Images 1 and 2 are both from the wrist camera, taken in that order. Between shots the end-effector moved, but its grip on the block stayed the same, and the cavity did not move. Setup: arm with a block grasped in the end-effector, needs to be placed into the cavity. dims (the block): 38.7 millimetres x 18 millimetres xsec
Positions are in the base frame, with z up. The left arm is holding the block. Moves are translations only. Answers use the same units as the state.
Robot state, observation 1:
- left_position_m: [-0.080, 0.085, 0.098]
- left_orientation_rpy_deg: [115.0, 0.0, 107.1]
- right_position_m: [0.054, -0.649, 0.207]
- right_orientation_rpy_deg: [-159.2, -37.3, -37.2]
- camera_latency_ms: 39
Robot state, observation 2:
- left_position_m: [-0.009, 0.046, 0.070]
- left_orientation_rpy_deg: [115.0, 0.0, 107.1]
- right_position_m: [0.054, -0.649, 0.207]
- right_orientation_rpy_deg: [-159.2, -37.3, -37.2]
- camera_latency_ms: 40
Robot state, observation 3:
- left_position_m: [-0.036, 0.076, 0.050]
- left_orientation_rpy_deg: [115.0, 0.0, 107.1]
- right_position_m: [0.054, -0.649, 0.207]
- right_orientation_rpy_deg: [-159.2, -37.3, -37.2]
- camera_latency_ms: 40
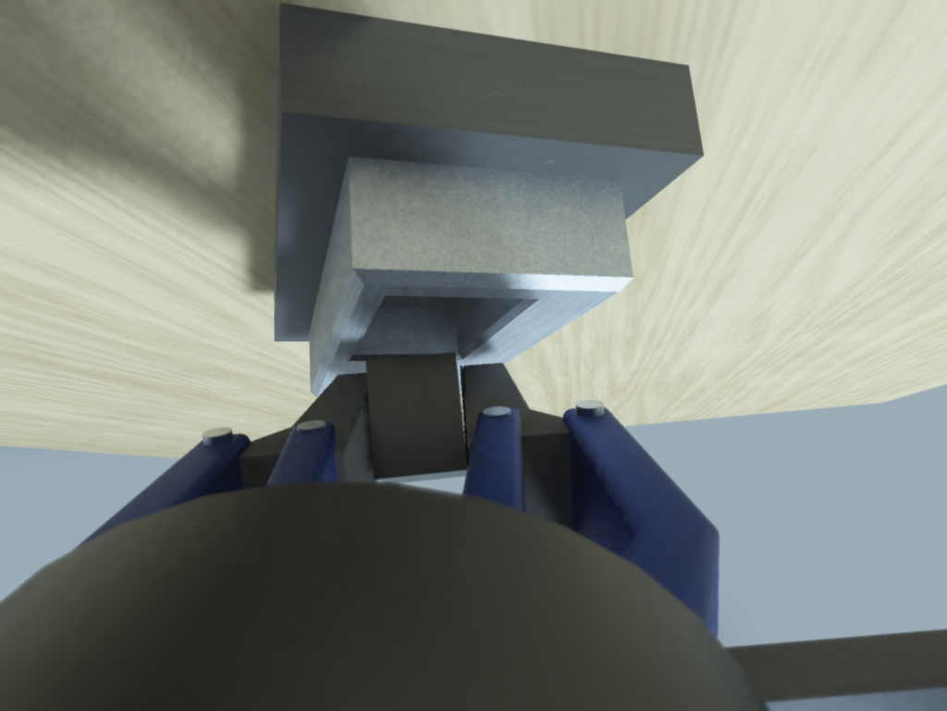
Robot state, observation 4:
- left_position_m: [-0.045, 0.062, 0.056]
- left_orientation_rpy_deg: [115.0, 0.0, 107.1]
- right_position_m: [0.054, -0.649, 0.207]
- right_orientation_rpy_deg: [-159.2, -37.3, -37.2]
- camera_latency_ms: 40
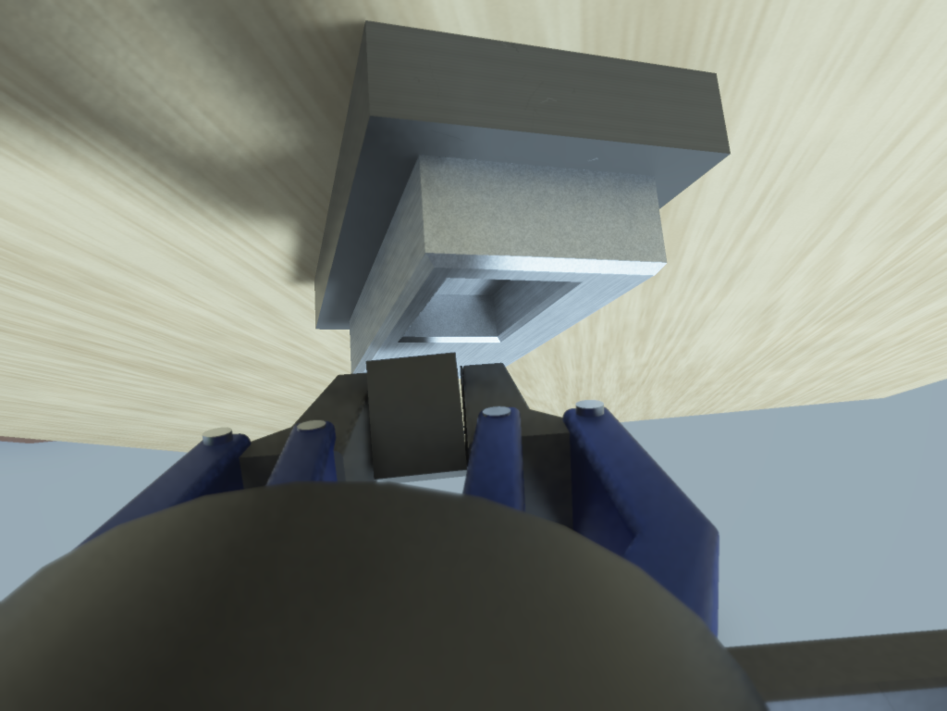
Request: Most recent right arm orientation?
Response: [-159.2, -37.3, -37.2]

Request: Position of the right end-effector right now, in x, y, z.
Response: [0.054, -0.649, 0.207]

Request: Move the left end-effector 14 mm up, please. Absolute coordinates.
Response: [-0.045, 0.062, 0.070]
